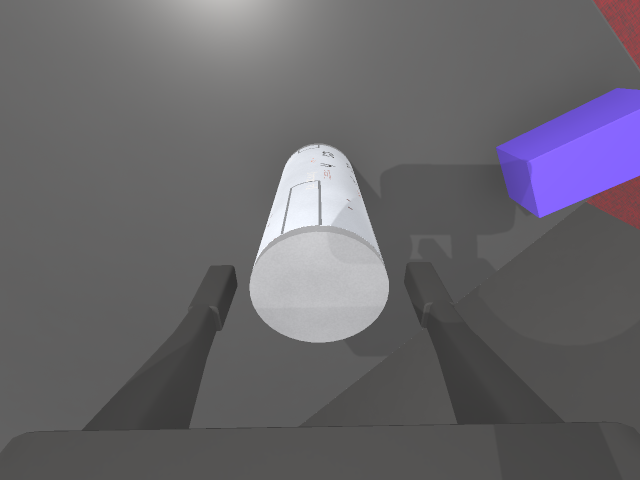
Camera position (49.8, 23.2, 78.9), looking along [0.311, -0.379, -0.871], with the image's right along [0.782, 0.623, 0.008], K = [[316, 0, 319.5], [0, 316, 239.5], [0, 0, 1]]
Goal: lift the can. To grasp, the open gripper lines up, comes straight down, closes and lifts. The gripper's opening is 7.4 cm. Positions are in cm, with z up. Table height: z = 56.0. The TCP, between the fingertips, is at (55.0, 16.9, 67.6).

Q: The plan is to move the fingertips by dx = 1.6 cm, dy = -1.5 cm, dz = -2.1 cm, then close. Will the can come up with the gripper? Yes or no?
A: No

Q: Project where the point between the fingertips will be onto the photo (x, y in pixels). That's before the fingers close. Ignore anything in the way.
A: (326, 283)

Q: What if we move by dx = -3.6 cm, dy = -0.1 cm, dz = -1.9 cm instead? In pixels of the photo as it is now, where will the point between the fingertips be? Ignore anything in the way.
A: (257, 211)

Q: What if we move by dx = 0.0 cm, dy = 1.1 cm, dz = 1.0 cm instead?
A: (338, 270)
